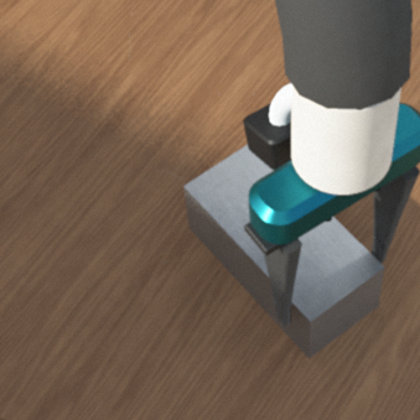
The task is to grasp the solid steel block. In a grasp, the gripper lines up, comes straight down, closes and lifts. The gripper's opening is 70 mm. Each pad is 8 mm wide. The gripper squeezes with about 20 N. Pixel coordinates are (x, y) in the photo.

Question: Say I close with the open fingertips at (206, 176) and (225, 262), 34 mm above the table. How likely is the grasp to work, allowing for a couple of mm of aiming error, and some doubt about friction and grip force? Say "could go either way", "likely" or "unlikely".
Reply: unlikely
